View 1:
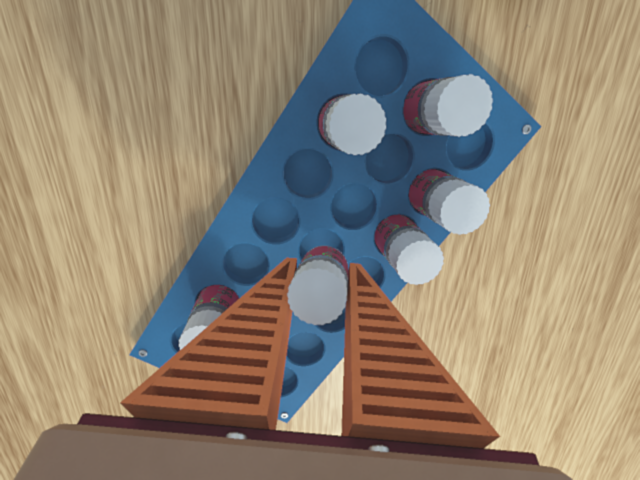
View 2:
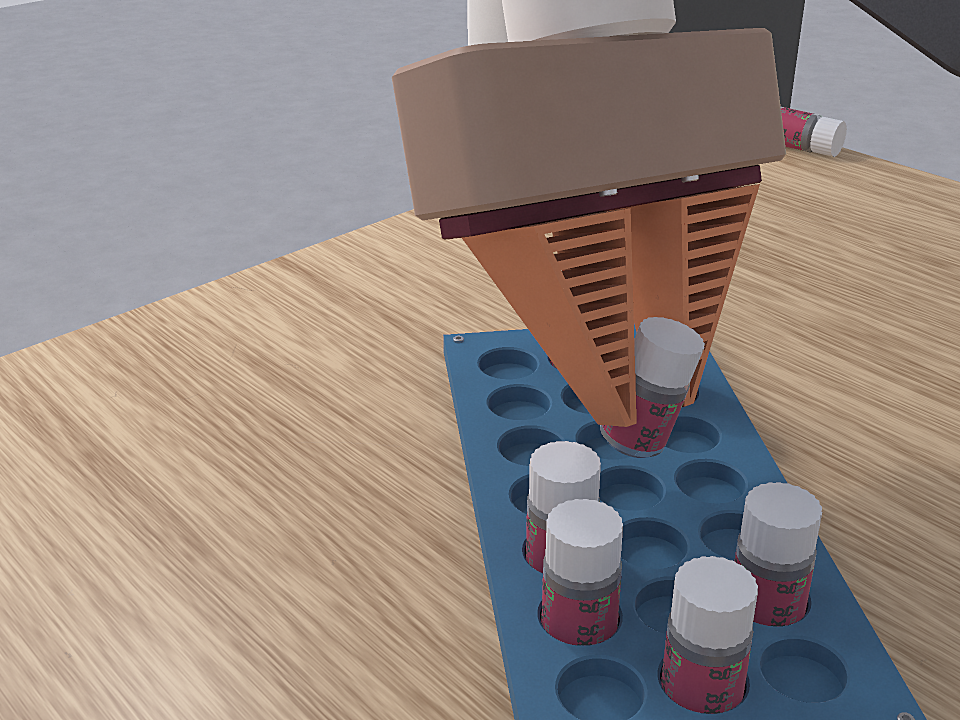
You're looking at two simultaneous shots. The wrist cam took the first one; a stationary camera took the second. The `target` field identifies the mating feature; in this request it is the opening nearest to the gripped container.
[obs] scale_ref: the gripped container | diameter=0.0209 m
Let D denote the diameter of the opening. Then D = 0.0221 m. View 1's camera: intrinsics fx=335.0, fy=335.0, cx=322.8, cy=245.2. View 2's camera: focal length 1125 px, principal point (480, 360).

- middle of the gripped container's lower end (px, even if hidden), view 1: (324, 267)
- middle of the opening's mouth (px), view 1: (321, 250)
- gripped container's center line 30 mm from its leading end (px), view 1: (319, 288)
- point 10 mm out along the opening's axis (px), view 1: (323, 258)
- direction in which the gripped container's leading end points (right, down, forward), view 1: [0.07, -0.19, 0.98]
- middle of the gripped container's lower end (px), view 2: (630, 440)
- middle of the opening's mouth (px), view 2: (628, 487)
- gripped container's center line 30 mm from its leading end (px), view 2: (661, 361)
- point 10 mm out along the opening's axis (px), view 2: (630, 461)
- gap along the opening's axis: 17.5 mm
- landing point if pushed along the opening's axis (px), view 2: (626, 485)
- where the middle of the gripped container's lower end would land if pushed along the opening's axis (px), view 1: (321, 252)
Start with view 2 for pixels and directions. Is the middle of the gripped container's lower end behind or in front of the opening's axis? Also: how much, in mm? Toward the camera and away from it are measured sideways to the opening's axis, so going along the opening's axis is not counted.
behind, 0.8 mm
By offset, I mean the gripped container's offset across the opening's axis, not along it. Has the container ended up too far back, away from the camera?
Yes
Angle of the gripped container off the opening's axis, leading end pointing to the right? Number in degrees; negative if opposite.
-14
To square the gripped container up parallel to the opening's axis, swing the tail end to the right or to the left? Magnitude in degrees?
left, 14 degrees
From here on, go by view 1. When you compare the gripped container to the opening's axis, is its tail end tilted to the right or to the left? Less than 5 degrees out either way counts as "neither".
left
